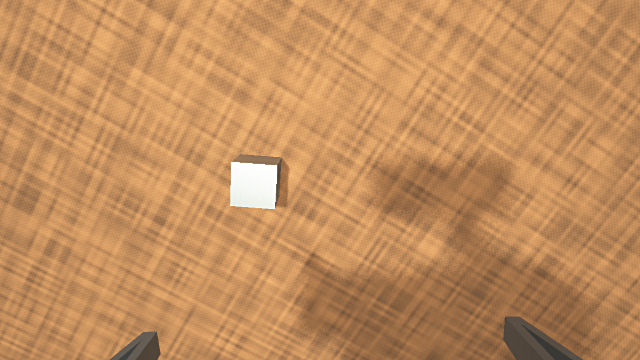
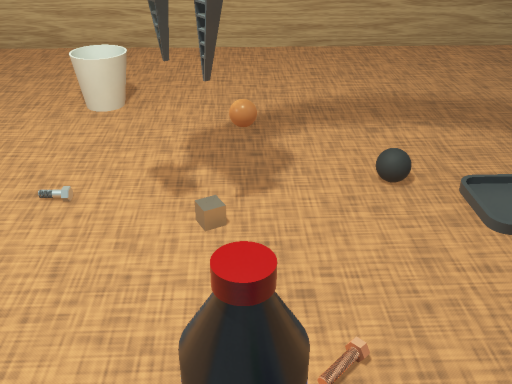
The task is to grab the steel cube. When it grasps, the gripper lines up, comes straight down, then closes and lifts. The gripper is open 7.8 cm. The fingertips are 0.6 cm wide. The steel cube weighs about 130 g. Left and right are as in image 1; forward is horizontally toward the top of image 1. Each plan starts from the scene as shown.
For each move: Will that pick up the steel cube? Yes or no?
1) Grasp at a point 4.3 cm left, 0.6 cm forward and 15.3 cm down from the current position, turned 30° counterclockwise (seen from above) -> No
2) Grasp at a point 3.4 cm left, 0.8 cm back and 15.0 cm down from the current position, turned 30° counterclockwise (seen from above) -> No
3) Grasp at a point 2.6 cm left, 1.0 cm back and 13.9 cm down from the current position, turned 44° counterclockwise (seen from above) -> No
